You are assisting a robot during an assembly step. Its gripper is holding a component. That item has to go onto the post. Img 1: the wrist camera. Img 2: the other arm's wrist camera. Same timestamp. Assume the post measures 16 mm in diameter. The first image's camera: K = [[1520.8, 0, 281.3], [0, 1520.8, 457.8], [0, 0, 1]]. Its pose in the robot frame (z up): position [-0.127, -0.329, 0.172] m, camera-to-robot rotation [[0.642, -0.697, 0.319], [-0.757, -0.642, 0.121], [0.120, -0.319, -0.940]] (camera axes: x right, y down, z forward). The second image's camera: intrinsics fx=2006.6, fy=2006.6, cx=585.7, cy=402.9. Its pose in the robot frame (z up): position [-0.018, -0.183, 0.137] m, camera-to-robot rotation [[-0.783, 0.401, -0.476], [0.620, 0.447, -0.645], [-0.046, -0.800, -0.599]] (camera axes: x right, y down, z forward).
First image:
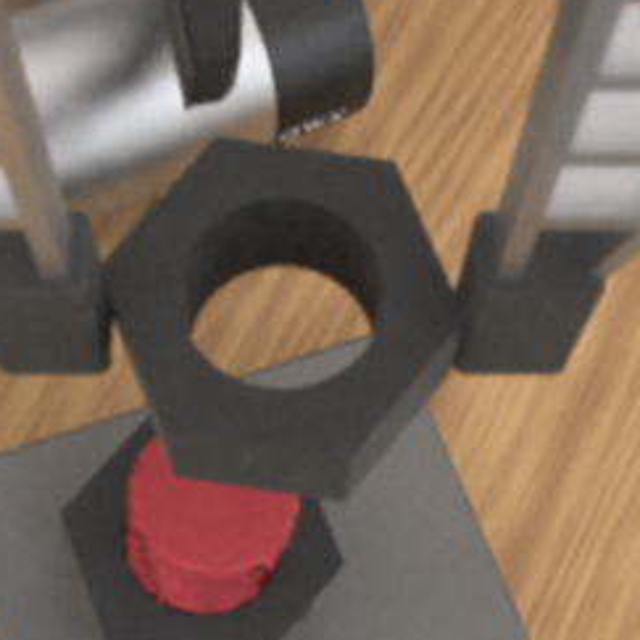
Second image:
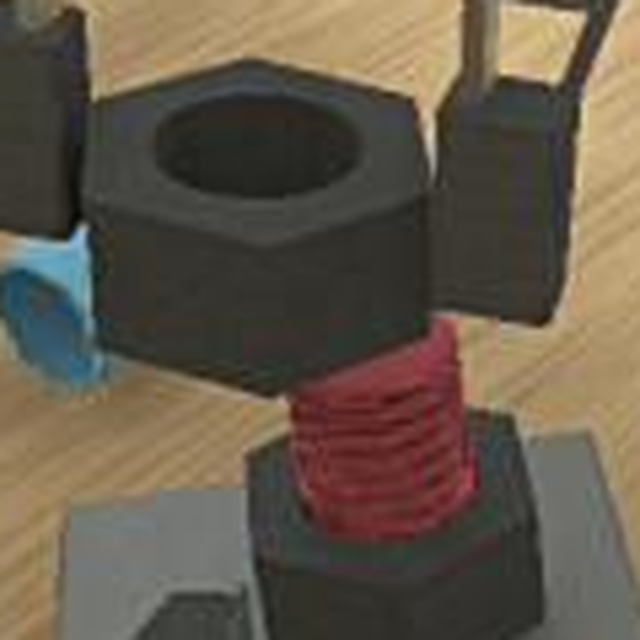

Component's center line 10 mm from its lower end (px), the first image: [281, 308]
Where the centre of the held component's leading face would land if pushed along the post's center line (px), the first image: [268, 396]
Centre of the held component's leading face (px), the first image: [281, 352]
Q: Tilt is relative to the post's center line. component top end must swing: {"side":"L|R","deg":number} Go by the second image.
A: {"side":"L","deg":7}
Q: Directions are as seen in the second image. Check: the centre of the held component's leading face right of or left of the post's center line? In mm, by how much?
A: 8.2 mm left
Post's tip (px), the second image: [368, 340]
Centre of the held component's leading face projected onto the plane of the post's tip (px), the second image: [279, 402]
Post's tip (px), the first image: [215, 491]
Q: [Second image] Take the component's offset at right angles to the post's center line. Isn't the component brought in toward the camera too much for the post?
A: Yes
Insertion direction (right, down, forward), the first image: [-0.12, 0.32, 0.94]
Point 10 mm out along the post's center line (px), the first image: [224, 457]
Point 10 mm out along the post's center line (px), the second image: [355, 242]
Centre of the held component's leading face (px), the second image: [261, 293]
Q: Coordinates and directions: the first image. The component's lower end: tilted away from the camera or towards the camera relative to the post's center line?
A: Away
